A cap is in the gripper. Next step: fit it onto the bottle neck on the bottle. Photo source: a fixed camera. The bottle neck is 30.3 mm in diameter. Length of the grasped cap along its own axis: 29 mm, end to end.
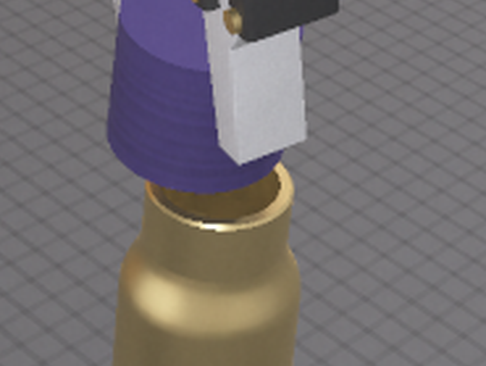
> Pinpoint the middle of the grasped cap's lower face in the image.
(196, 134)
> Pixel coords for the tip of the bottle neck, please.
(220, 181)
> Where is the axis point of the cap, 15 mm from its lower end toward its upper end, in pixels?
(204, 74)
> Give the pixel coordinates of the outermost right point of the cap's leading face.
(284, 144)
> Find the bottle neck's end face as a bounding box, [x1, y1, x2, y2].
[148, 140, 291, 225]
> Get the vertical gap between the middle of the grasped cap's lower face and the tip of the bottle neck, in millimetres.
9.6
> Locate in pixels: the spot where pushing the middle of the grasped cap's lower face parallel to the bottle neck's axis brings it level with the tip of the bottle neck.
(192, 174)
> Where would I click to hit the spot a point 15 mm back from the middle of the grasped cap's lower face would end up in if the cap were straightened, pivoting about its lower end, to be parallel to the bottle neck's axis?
(201, 71)
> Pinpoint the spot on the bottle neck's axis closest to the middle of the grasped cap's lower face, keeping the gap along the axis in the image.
(224, 141)
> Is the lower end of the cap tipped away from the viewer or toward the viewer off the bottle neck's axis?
Away
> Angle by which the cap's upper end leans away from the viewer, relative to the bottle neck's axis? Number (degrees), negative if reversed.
-4
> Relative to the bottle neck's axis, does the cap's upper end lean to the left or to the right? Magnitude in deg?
2° right
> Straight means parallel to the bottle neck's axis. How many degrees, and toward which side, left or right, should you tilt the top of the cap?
2 degrees, left
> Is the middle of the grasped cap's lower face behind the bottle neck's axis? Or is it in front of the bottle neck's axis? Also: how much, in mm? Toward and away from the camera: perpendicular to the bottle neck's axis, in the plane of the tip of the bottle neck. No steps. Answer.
1.6 mm behind
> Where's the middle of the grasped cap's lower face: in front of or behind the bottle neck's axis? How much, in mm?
1.6 mm behind
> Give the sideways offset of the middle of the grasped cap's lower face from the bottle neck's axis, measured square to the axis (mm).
6.0
